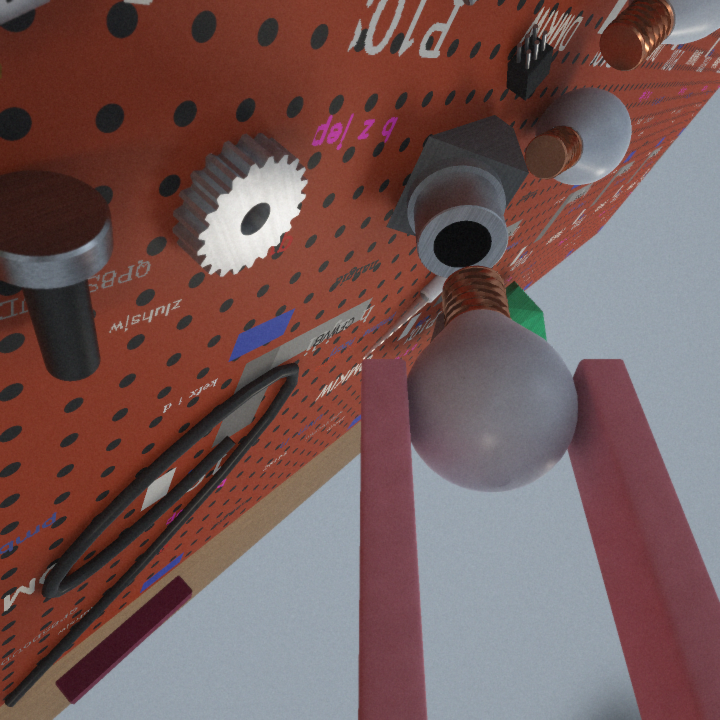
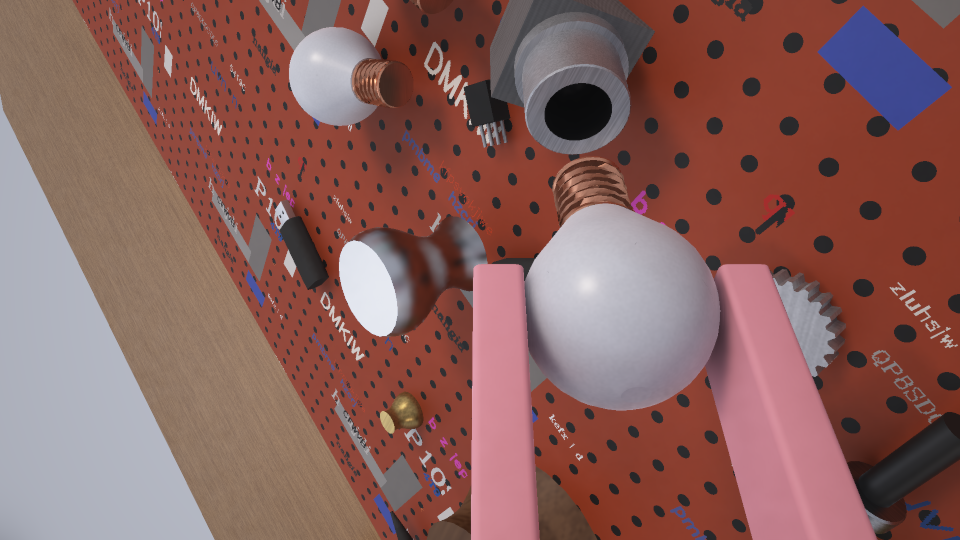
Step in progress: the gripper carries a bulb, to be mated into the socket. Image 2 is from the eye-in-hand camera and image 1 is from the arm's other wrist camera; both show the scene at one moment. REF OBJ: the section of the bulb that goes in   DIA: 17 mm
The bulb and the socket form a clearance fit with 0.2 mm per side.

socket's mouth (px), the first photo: [462, 245]
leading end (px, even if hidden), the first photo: [472, 288]
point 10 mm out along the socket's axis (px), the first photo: [466, 266]
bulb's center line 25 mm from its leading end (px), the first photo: [481, 358]
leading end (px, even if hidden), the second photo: [587, 182]
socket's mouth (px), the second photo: [578, 112]
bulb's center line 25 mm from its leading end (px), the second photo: [604, 259]
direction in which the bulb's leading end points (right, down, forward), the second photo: [-0.04, -0.74, 0.67]
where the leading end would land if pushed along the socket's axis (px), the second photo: [577, 124]
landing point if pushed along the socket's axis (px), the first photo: [463, 235]
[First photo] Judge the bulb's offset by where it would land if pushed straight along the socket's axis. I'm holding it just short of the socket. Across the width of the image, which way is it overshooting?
To the right.
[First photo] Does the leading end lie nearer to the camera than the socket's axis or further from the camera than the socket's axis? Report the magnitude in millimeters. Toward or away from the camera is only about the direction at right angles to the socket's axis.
3.5 mm nearer
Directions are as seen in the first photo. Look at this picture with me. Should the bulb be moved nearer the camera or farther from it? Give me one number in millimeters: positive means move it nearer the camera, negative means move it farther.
-3.5 mm
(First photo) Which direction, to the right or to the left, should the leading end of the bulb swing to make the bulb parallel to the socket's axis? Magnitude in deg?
2° left
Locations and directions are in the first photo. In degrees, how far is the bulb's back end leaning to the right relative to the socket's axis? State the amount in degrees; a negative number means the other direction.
-2
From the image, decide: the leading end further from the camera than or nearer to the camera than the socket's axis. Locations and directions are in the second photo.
further
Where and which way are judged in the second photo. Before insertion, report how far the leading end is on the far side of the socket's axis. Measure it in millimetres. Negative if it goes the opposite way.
+3.5
